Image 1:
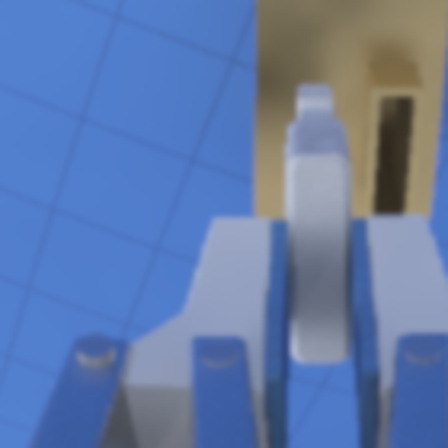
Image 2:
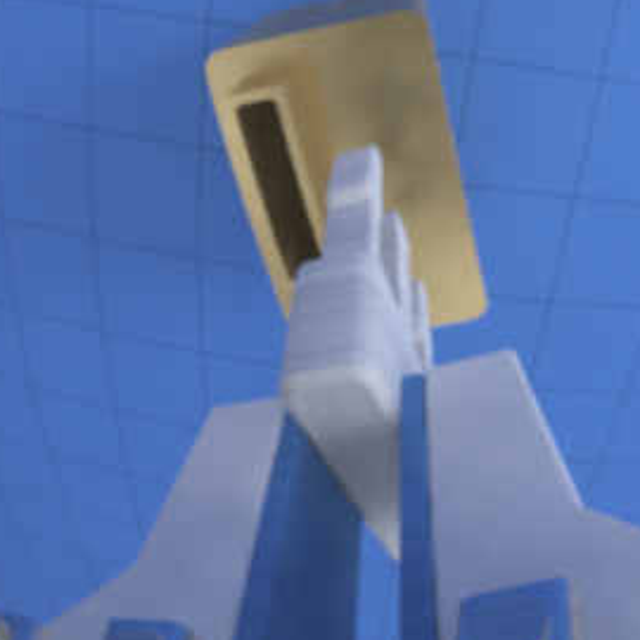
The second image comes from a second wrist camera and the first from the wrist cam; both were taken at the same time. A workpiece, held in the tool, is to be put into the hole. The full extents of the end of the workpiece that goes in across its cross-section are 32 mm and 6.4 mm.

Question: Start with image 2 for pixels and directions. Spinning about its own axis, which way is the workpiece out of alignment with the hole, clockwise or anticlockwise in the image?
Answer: It's out anticlockwise.

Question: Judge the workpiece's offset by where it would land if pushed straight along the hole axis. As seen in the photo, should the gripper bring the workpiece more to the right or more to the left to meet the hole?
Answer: It should bring it more to the left.

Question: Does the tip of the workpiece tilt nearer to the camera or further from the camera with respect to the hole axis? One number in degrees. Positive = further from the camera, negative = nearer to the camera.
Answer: -7
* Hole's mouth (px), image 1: [392, 165]
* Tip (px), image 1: [316, 154]
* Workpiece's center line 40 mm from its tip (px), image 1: [319, 244]
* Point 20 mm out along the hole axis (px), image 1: [401, 217]
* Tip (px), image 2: [382, 228]
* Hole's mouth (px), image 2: [281, 195]
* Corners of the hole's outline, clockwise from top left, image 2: [233, 106], [275, 97], [328, 276], [289, 282]
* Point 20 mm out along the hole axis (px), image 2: [256, 253]
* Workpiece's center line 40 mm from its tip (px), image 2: [384, 431]
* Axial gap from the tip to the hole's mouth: 7 mm
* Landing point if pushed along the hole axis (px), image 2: [384, 210]
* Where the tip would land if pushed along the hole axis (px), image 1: [316, 138]

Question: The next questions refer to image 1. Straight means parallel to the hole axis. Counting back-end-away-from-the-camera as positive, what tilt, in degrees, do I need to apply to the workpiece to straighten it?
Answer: 8 degrees

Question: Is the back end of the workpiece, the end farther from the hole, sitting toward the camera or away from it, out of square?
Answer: Toward the camera

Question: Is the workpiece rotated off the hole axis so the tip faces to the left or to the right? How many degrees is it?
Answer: Left, 1 deg
